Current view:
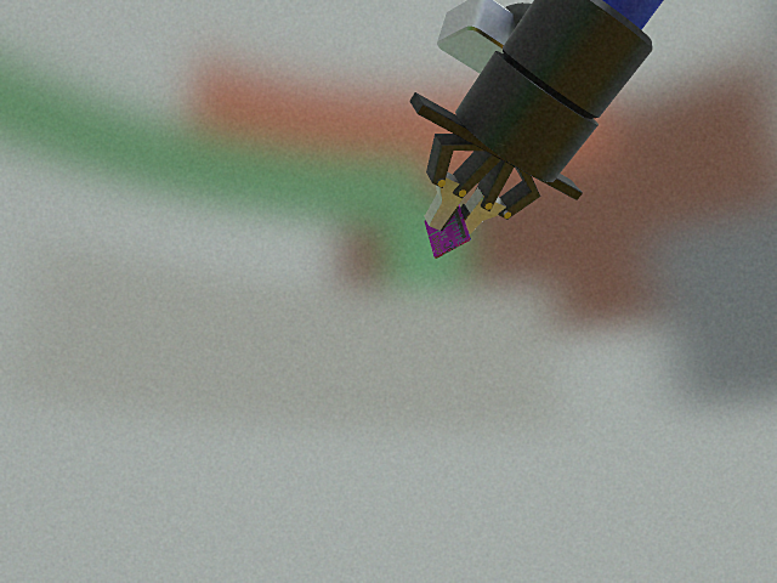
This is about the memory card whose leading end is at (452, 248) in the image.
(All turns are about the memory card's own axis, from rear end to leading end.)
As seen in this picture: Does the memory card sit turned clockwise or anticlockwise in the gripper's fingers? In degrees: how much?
23° clockwise
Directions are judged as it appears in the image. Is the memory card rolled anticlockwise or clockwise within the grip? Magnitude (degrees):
23° clockwise
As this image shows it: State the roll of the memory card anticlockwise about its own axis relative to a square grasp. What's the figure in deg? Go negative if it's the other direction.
-23
